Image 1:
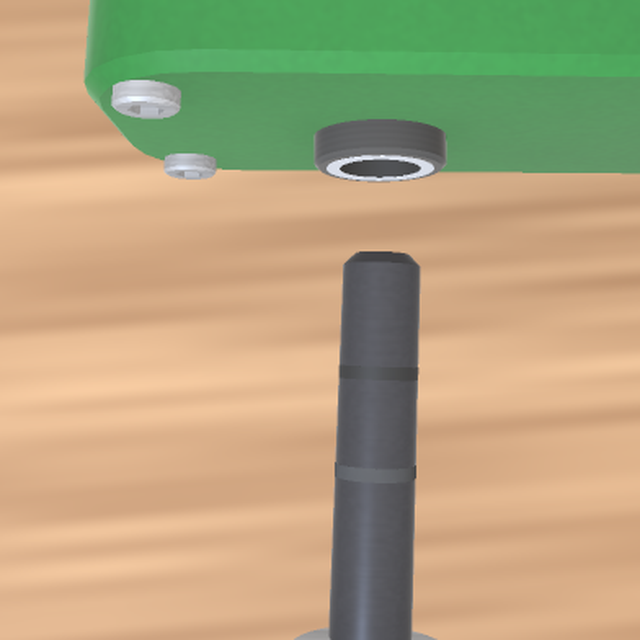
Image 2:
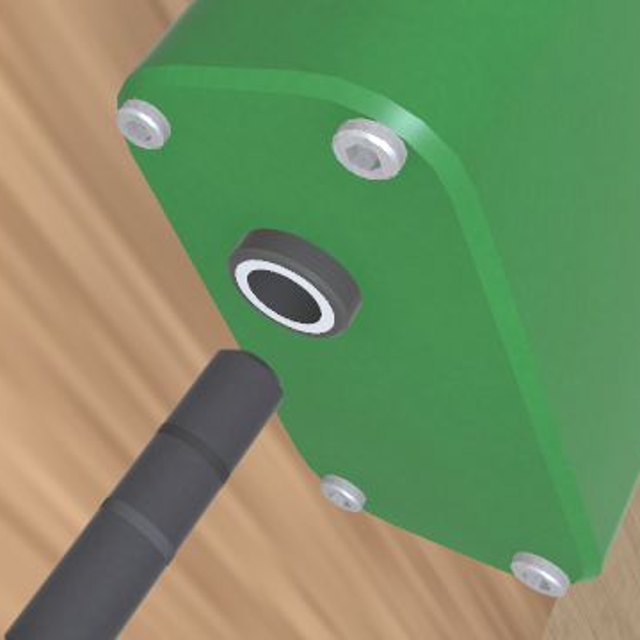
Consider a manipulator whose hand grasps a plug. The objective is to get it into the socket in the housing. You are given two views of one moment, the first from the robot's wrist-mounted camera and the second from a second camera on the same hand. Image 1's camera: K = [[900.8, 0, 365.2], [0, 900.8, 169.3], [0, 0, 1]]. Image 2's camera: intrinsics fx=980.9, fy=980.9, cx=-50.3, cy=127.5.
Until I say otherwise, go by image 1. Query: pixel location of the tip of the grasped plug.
(382, 254)
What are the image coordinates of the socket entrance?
(380, 168)
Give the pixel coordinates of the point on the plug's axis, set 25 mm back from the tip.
(371, 579)
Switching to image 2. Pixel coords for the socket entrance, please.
(283, 296)
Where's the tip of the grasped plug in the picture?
(254, 368)
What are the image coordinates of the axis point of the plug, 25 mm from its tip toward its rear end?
(72, 619)
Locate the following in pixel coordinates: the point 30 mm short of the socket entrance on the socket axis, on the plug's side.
(91, 592)
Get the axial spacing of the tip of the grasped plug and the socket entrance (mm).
7.6 mm
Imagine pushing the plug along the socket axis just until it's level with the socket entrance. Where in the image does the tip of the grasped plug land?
(297, 300)
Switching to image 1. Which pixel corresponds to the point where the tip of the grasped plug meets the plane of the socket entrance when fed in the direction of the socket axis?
(381, 164)
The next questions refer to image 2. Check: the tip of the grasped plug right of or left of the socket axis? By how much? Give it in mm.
right, 1.2 mm
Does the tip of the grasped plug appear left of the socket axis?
no
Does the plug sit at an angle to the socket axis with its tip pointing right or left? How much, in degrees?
right, 3°
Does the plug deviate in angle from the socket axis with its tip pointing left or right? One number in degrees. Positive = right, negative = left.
+3
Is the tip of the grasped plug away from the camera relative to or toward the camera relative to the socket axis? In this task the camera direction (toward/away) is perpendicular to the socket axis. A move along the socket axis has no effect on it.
toward
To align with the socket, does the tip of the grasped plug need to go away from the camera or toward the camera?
away
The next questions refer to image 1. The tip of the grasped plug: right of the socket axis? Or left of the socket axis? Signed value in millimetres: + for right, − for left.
+0.1
